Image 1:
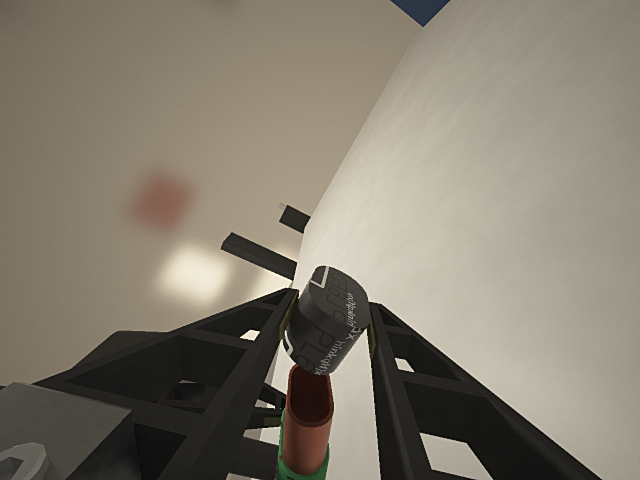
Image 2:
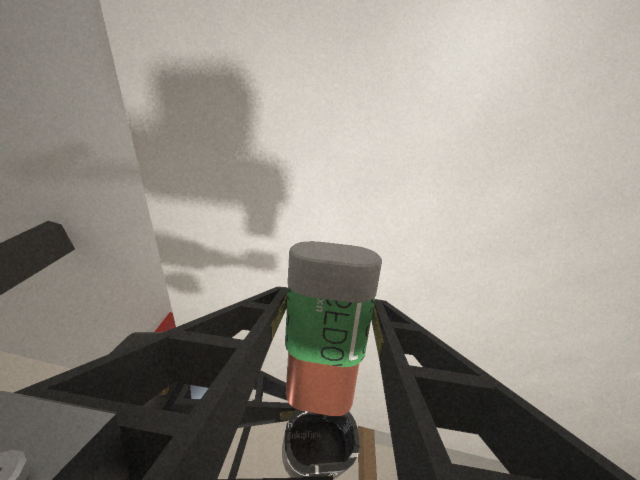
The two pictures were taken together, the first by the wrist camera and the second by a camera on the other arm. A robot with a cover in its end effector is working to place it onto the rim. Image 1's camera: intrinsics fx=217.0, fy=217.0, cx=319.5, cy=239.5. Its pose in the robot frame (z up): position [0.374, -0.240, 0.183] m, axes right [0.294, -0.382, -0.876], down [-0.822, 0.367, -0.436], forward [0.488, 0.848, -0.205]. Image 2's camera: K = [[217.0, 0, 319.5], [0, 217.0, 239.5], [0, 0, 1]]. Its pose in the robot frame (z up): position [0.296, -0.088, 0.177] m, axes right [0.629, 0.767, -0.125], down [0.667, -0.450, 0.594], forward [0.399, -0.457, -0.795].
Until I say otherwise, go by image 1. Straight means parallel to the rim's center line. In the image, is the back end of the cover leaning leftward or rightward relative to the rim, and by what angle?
Rightward, 21°
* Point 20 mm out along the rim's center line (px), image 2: (315, 430)
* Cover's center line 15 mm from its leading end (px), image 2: (317, 444)
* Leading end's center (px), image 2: (322, 435)
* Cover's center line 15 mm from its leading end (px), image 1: (334, 302)
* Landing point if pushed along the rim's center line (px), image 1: (307, 380)
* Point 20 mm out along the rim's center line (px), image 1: (316, 343)
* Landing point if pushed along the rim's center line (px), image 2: (328, 394)
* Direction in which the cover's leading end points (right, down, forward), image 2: [0.16, -0.80, -0.58]
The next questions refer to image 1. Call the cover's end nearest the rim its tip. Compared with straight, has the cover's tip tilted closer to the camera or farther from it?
Farther from the camera.
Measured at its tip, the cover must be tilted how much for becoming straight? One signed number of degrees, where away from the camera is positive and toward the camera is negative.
-3°
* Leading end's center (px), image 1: (313, 333)
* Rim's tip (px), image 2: (319, 391)
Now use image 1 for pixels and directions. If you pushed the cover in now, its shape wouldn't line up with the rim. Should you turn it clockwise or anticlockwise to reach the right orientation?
Turn it anticlockwise.
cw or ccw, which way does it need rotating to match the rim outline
ccw
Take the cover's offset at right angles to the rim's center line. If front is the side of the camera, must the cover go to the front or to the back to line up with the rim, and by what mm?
To the front, 3.1 mm.
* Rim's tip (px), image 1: (310, 388)
